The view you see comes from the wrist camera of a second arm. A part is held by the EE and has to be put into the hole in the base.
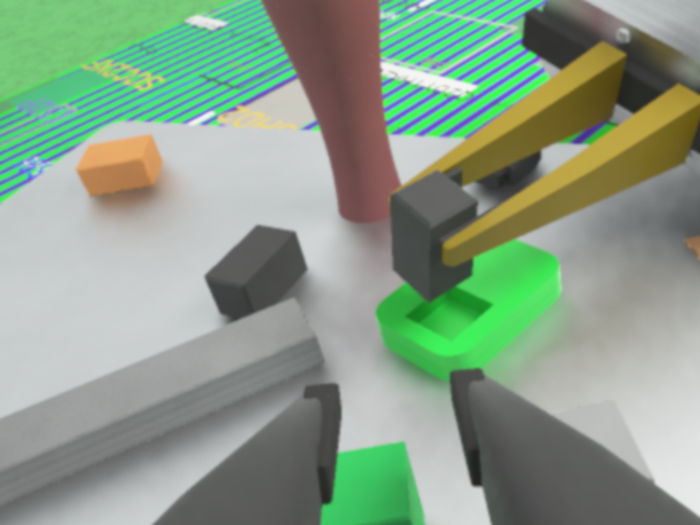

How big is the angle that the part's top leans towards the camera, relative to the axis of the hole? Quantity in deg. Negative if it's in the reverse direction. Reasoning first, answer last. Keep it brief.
If it were straight, the part would be seen about 52° from end-on
It's seen about 42° from end-on
Its top leans 52 - 42 = 10° towards the camera, so its tip points away from the camera
=> 10
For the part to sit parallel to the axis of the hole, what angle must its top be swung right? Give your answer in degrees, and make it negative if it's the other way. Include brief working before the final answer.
Tip at (432, 275)
30 mm back along its center line: (434, 199)
If it were straight, that would be at (415, 189)
The difference has a component of 16.0 px right
At about 3.73 px/mm, that's 16.0 / 3.73 = 4.3 mm
Its top leans asin(4.3 / 30) = 8° that way, so its tip points left
=> -8
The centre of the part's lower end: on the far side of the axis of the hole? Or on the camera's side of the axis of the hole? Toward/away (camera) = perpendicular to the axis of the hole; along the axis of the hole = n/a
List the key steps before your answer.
Tip at (432, 275), hole at (449, 310)
Gap along the axis ≈ 10.7 mm
Pushed straight in, it lands at (437, 302)
Its miss has a component of 10.2 px away from the camera
Scale that way ≈ 2.16 px/mm
Offset = 10.2 / 2.16 = 4.7 mm
=> far side
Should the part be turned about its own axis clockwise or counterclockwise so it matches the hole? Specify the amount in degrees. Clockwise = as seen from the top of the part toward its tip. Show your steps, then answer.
Across its tip, its midline runs from (413, 287) to (451, 263)
Matched to the hole, that would run from (415, 288) to (449, 261)
So it's rolled about 7° clockwise
=> 7 deg counterclockwise
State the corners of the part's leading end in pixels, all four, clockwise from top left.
(397, 272), (435, 249), (467, 277), (429, 302)
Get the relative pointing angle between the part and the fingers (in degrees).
90
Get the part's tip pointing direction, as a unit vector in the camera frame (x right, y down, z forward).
[-0.03, 0.67, 0.74]
